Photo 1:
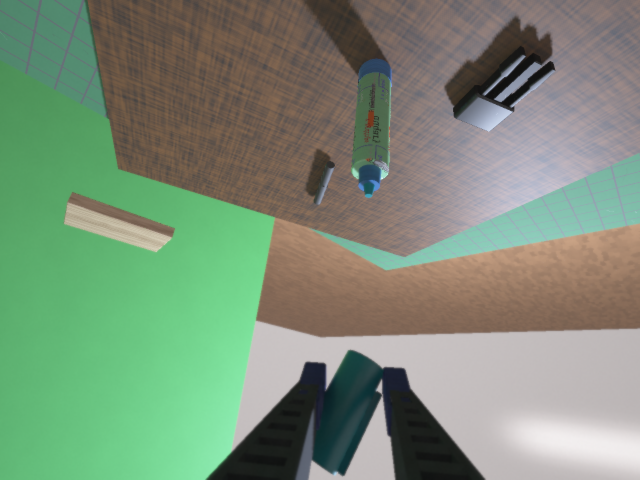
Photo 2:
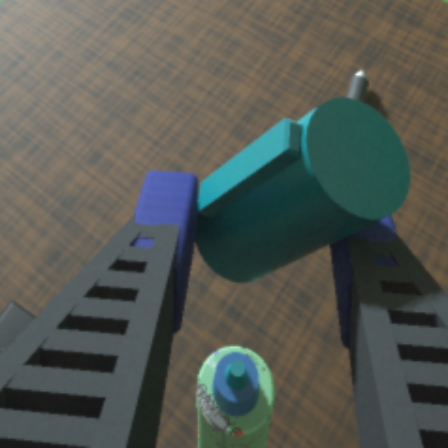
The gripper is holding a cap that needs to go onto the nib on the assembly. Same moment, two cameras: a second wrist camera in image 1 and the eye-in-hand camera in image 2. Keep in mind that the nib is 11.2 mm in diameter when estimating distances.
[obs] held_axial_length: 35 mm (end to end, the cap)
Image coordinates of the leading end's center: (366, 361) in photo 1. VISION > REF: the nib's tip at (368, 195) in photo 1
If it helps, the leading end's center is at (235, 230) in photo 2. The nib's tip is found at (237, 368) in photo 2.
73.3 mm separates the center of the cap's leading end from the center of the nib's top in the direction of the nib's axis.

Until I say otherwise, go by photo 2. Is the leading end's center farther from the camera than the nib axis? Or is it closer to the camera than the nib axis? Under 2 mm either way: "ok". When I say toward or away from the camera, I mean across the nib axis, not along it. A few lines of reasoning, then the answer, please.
Photo 2: leading end at (235, 230), nib at (237, 368)
Photo 1: leading end at (366, 361), nib at (368, 195)
Let g be the gap along the axis, d the offset away from photo 2's camera, and s the offset to the right in photo 2
s ≈ -2.1 mm
In photo 2 it looks 18.1 mm out along the axis: 0.3 g + 0.95 d + 0.02 s = 18.1
In photo 1 it looks 59.6 mm out along the axis: 0.84 g + 0.54 d - 0.02 s = 59.6
Solving: g = 73.6 mm, d = -4.1 mm
Answer: closer

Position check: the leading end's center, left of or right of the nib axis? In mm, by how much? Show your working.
Leading end at (235, 230), nib at (237, 368)
Gap along the axis ≈ 73.3 mm
Pushed straight on, it lands at (226, 386)
Its miss has a component of 9.8 px left
Scale that way ≈ 4.56 px/mm
Offset = 9.8 / 4.56 = 2.1 mm
Answer: left, 2.1 mm

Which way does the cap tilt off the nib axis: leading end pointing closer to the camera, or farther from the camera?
farther

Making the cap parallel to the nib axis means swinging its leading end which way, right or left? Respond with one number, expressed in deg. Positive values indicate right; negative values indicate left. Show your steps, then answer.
Leading end at (235, 230)
30 mm back along its center line: (337, 168)
If it were straight, that would be at (241, 124)
The difference has a component of 98.5 px right
At about 7.75 px/mm, that's 98.5 / 7.75 = 12.7 mm
Its tail end leans asin(12.7 / 30) = 25° that way, so its leading end points left
Answer: +25
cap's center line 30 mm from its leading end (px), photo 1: (323, 444)
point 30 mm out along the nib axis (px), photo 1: (365, 254)
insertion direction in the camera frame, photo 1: [0.11, -0.90, 0.41]
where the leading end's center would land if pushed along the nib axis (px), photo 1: (373, 191)

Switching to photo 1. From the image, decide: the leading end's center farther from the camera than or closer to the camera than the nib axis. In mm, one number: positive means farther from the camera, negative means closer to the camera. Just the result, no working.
-3.8

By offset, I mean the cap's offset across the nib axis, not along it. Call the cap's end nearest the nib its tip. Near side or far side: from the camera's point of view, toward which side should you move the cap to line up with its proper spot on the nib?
Far side
